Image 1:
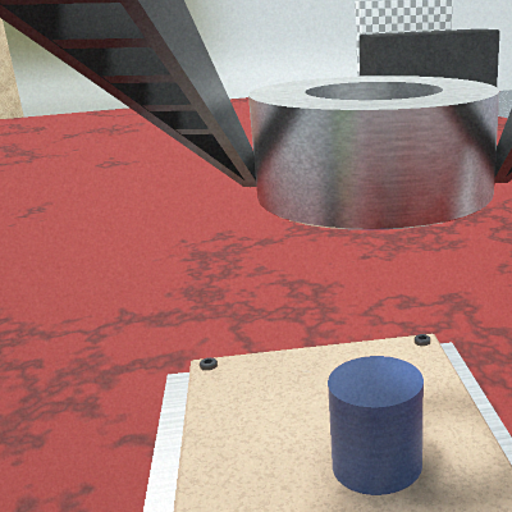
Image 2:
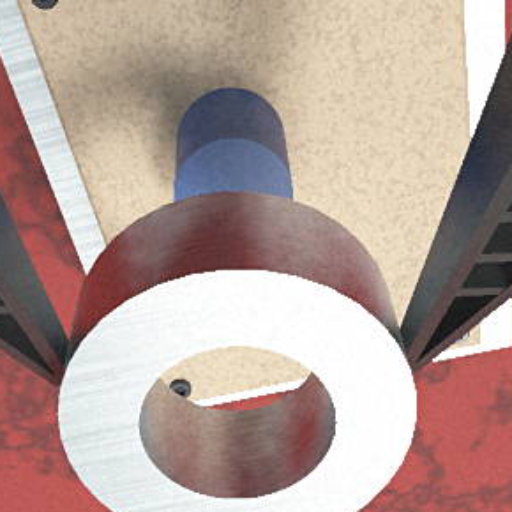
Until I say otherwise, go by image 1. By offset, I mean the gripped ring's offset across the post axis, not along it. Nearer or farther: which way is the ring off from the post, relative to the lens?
Farther

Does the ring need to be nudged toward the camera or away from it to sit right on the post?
Toward it

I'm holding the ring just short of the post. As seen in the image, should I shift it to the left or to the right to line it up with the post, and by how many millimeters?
To the left, 1 mm

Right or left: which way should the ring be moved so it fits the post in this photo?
left

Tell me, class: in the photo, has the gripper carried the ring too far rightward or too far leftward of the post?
It has carried it too far rightward.
